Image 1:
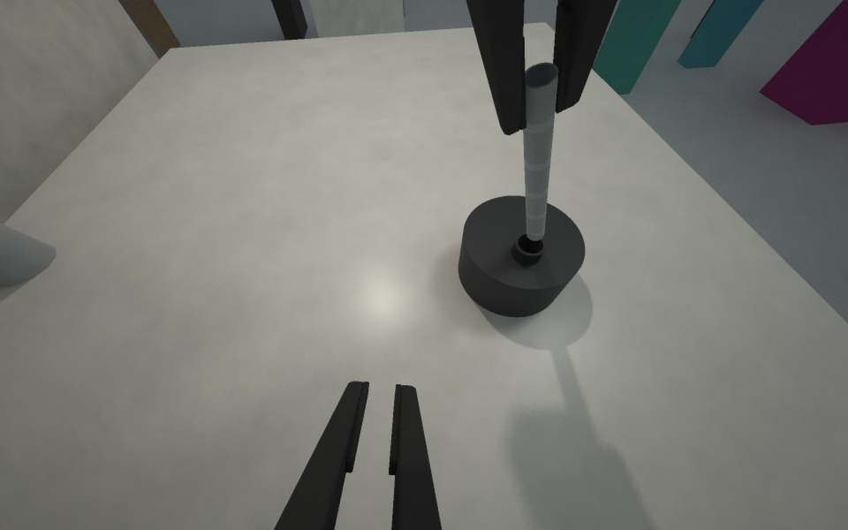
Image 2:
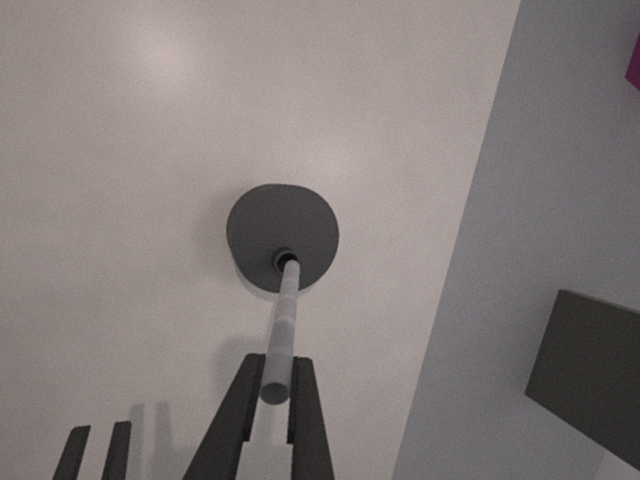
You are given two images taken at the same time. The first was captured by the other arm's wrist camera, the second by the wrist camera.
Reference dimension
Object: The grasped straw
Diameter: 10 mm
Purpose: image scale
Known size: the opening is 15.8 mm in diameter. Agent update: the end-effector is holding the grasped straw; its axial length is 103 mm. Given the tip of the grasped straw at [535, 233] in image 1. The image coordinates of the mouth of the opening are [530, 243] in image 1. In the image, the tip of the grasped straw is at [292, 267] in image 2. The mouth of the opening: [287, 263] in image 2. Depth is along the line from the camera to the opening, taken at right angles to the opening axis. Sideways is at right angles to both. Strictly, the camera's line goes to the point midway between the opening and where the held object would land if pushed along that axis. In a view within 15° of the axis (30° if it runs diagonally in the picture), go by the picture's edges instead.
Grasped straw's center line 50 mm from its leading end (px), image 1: [536, 184]
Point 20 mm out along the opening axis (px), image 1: [540, 222]
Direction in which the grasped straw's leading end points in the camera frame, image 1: [0.34, 0.35, 0.87]
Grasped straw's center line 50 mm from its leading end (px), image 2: [286, 306]
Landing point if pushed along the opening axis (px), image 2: [288, 263]
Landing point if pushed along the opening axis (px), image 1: [530, 243]
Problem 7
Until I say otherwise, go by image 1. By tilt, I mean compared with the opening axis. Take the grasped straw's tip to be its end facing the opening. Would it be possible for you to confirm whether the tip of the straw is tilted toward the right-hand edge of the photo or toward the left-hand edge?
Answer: It is tilted toward the right-hand edge.
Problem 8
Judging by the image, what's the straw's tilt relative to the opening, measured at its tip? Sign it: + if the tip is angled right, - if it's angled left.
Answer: 10°
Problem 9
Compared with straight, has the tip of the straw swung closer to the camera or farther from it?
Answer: farther
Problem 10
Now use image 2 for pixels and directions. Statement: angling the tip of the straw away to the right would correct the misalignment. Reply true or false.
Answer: false
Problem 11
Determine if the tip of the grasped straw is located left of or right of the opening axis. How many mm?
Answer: 0 mm
